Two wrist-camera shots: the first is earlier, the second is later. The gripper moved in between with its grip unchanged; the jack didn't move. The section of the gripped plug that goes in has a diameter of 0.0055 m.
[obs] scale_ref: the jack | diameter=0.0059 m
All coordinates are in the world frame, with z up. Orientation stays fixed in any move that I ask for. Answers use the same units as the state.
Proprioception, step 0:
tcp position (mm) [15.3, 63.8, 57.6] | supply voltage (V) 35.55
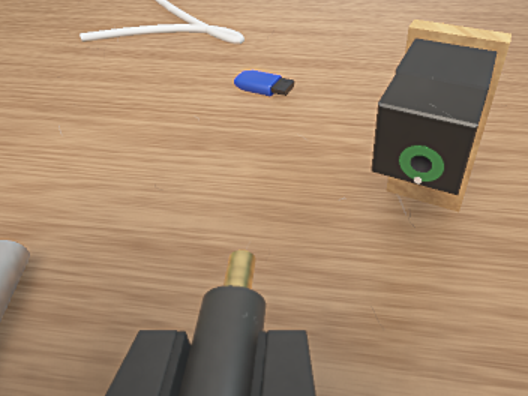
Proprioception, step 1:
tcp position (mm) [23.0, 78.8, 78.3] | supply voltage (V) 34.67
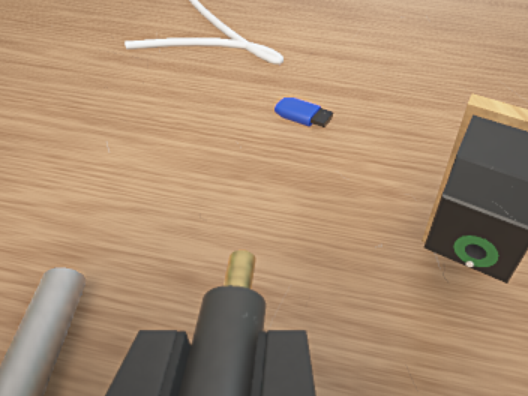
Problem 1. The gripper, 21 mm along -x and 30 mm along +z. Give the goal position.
[2.0, 78.8, 108.3]
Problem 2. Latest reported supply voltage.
34.67 V
